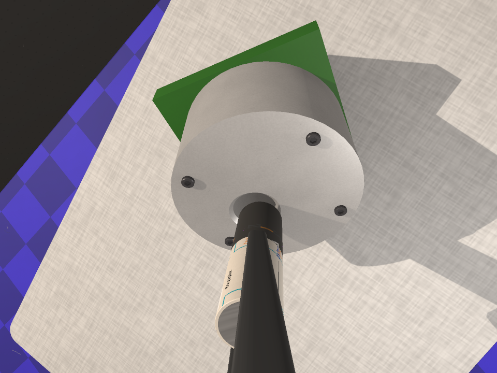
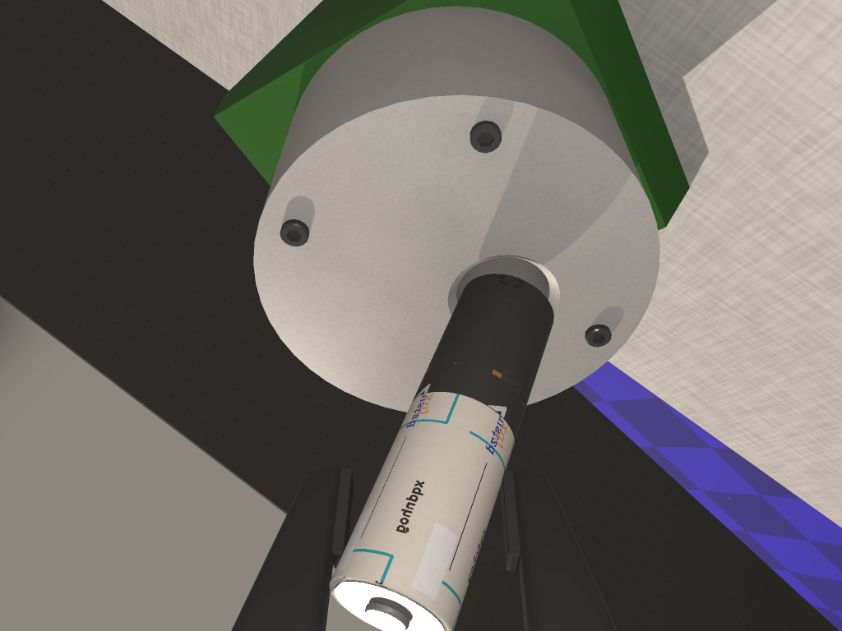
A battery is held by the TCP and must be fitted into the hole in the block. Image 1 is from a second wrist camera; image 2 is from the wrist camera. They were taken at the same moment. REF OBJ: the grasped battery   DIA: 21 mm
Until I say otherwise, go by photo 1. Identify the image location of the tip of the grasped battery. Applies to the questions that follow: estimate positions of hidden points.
(260, 221)

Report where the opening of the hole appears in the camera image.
(254, 211)

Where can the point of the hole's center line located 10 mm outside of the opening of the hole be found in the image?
(254, 226)

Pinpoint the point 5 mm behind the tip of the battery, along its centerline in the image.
(259, 226)

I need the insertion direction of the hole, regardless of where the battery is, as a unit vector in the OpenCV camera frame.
[0.02, -0.66, 0.75]

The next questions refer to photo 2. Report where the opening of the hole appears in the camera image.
(503, 300)

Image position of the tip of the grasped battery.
(507, 308)

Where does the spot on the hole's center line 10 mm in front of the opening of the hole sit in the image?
(506, 329)

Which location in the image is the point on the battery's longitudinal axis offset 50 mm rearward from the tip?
(430, 504)

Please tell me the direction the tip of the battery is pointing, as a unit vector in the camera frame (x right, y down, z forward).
[0.34, -0.69, 0.63]

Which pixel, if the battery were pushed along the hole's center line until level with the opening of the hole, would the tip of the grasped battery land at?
(505, 291)

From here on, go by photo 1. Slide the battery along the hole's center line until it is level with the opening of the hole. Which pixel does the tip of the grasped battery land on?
(260, 212)

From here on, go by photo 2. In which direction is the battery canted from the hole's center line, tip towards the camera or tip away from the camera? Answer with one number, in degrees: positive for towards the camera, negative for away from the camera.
3

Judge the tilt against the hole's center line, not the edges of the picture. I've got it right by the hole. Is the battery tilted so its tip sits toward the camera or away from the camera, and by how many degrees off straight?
Tip toward the camera, 3°

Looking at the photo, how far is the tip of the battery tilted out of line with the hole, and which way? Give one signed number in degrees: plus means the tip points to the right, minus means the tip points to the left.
20°

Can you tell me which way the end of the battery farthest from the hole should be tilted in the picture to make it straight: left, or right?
Right

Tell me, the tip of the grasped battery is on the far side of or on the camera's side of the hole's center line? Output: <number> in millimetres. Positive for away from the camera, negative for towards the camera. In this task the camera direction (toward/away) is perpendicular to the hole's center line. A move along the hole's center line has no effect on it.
-2.5

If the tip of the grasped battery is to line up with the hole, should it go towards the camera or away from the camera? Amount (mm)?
away, 2.5 mm

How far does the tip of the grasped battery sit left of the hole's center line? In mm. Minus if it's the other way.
-0.6

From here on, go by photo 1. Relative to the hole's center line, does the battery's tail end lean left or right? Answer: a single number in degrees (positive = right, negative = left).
-3

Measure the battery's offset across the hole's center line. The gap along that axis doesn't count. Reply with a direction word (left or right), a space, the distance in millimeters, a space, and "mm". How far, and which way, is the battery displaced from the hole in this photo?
right 2.6 mm

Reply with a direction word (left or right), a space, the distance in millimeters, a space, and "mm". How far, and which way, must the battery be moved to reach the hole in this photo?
left 2.6 mm
